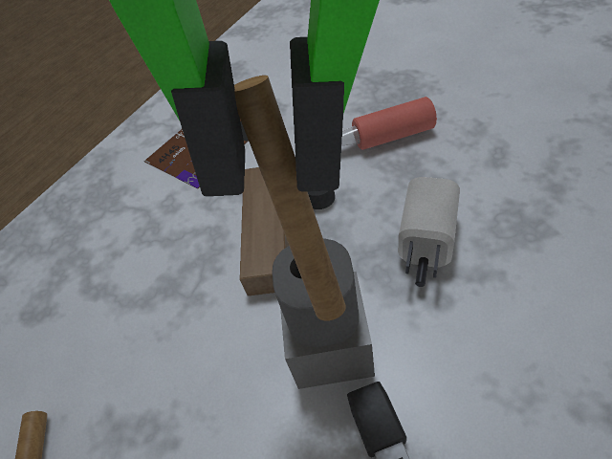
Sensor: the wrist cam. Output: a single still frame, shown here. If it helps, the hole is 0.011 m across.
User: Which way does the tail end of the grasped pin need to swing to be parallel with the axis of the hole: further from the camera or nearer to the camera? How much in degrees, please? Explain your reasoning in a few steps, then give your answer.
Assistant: Tip at (330, 309)
50 mm back along its center line: (283, 178)
If it were straight, that would be at (309, 212)
The difference has a component of 48.0 px further from the camera
At about 2.74 px/mm, that's 48.0 / 2.74 = 17.5 mm
Its tail end leans asin(17.5 / 50) = 20° that way, so its tip points nearer to the camera
Final answer: 20° nearer

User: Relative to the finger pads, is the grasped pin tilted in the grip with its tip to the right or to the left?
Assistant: right

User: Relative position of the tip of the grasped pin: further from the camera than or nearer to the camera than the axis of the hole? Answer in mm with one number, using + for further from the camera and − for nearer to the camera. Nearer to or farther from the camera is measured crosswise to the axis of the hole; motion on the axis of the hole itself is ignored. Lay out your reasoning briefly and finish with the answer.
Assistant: Tip at (330, 309), hole at (304, 266)
Gap along the axis ≈ 6.1 mm
Pushed straight in, it lands at (332, 318)
Its miss has a component of 57.2 px nearer to the camera
Scale that way ≈ 2.39 px/mm
Offset = 57.2 / 2.39 = 23.9 mm
Final answer: -23.9

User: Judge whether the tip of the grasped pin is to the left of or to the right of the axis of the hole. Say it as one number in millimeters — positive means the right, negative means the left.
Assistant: +5.4

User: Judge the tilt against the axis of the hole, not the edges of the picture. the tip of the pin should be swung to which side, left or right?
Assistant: left

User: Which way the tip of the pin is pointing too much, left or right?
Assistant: It points too much to the right.
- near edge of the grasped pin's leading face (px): (332, 319)
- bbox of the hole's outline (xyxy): [289, 254, 318, 278]
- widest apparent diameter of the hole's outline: 29 px
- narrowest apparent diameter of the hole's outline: 24 px
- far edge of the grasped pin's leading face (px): (328, 299)
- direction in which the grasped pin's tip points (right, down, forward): [0.29, 0.82, 0.50]
